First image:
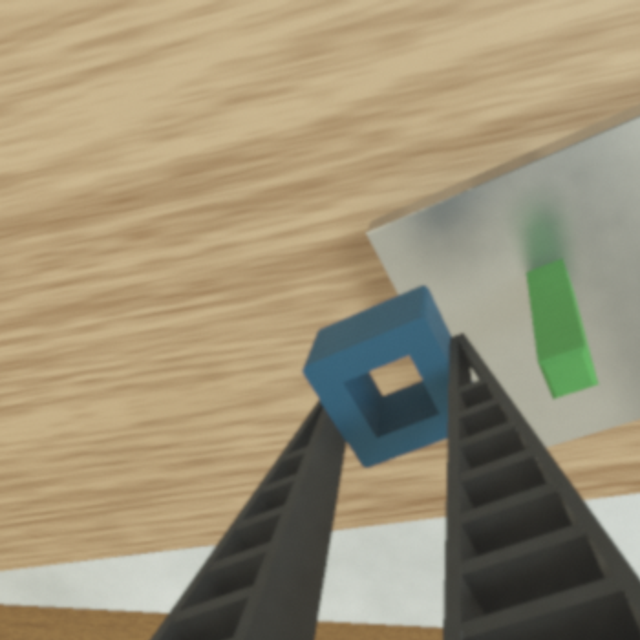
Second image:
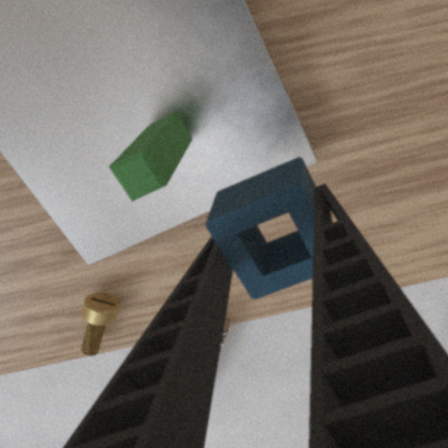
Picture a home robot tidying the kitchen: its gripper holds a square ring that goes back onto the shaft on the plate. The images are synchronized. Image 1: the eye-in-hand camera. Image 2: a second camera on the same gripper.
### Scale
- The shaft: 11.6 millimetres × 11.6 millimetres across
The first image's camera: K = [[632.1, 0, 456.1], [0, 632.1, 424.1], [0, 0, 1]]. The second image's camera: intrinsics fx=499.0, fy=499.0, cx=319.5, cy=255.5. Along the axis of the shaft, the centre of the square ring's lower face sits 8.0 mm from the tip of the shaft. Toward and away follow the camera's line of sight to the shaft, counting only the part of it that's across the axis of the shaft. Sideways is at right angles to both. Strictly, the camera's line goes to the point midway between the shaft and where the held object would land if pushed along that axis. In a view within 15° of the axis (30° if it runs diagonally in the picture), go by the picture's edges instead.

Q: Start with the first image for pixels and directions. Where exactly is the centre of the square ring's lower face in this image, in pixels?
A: x=397, y=358
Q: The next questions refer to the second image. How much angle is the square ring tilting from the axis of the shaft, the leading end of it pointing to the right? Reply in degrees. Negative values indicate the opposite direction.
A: 1
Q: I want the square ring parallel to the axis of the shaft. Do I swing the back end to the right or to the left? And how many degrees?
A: Right, 1 degree
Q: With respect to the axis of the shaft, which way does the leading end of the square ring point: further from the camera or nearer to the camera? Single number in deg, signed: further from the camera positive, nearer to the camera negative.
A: -6
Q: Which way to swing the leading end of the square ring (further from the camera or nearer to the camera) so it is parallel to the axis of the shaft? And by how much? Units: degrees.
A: Further, 6 degrees
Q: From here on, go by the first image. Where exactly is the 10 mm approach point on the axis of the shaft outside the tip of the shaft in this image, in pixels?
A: x=573, y=400
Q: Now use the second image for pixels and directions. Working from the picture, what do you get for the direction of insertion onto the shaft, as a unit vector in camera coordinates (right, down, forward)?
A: [-0.08, -0.46, 0.88]
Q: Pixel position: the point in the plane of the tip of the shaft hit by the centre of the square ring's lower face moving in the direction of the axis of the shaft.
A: x=278, y=202
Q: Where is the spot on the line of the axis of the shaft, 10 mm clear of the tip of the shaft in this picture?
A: x=127, y=190
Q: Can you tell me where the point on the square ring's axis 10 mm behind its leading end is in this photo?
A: x=276, y=231
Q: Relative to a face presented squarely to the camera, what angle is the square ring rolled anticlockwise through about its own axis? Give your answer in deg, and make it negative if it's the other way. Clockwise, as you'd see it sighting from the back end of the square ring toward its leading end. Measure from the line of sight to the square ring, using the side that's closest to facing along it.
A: 31
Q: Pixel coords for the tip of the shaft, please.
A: x=136, y=177
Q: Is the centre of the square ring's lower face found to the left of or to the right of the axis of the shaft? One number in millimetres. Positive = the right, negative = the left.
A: 39.8
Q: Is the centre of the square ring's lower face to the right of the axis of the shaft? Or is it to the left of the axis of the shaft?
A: Right
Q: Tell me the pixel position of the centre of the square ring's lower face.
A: x=278, y=213
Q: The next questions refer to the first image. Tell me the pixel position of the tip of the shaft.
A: x=569, y=376
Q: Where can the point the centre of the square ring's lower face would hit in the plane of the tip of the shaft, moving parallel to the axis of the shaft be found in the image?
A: x=401, y=340
